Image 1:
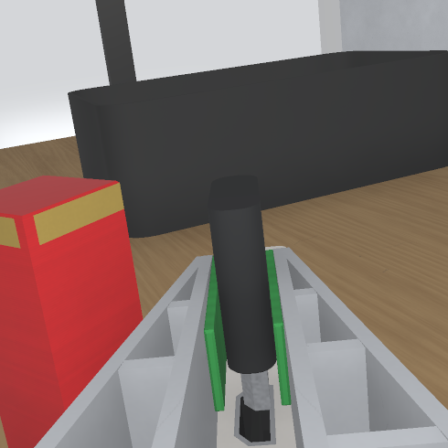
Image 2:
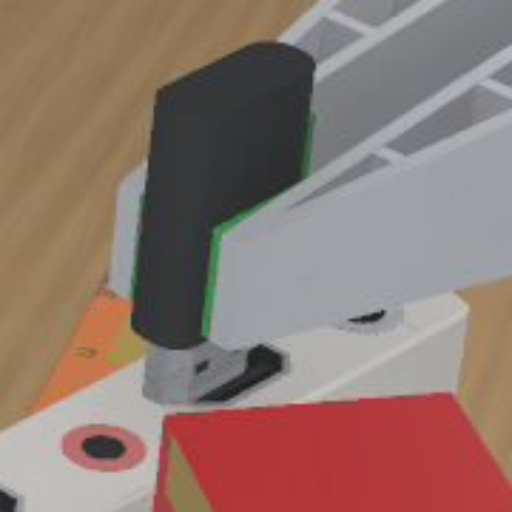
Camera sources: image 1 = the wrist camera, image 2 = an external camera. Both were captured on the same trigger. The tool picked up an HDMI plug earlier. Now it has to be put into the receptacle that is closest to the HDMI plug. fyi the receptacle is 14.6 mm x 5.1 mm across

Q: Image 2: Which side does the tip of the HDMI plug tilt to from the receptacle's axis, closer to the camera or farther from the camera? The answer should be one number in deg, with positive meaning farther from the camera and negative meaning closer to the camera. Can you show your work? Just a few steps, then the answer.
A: If it were straight, the HDMI plug would be seen about 58° from end-on
It's seen about 58° from end-on
Its back end leans 58 - 58 = 0°
So: 0
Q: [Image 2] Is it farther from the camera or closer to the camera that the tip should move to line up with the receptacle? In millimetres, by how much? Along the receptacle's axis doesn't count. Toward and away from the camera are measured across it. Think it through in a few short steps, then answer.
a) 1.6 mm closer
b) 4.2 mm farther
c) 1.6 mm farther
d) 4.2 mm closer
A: Image 2: tip at (199, 381), receptacle at (235, 376)
Image 1: tip at (256, 387), receptacle at (254, 413)
Let g be the gap along the axis, d the offset away from image 2's camera, and s the offset to the right in image 2
s ≈ -3.7 mm
In image 2 it looks -1.0 mm out along the axis: 0.85 g + 0.53 d = -1.0
In image 1 it looks 4.4 mm out along the axis: 0.81 g - 0.49 d - 0.31 s = 4.4
Solving: g = 1.5 mm, d = -4.2 mm
So: b
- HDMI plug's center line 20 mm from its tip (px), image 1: (245, 285)
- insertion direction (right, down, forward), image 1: [0.11, 0.95, 0.29]
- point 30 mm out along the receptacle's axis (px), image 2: (266, 134)
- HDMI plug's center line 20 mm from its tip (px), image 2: (219, 221)
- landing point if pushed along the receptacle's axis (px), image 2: (198, 393)
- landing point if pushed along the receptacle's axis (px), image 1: (257, 394)
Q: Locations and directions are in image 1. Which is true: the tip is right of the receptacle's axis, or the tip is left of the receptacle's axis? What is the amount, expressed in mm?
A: 0.9 mm right
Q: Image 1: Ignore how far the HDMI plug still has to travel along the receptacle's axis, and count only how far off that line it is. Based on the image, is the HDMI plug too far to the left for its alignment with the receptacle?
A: No
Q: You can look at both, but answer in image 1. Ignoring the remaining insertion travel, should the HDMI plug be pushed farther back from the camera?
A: No.
